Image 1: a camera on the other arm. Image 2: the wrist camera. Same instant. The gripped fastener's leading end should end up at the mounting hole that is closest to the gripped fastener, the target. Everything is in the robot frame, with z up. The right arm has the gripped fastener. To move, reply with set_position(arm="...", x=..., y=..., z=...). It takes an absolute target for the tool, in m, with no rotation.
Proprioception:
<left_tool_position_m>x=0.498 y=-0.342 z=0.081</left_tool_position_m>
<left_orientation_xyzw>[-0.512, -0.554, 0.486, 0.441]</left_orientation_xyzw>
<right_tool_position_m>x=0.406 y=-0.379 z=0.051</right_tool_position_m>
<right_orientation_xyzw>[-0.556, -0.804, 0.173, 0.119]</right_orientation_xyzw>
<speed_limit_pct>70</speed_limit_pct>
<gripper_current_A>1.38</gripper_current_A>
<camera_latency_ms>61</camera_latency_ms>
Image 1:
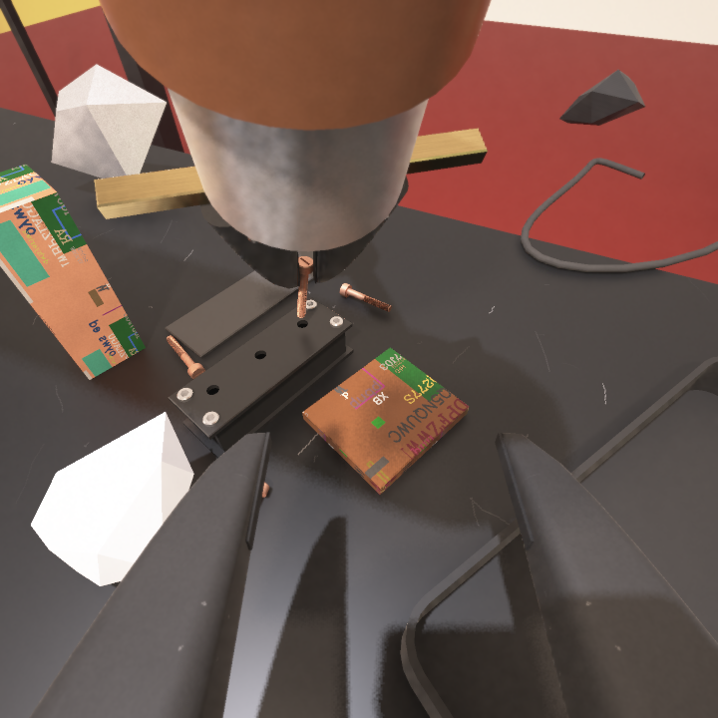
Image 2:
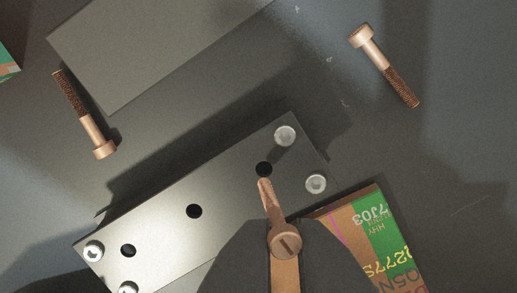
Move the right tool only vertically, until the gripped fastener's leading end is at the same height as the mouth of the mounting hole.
set_position(arm="right", x=0.406, y=-0.379, z=0.043)

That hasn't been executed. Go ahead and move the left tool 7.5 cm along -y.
set_position(arm="left", x=0.498, y=-0.417, z=0.081)
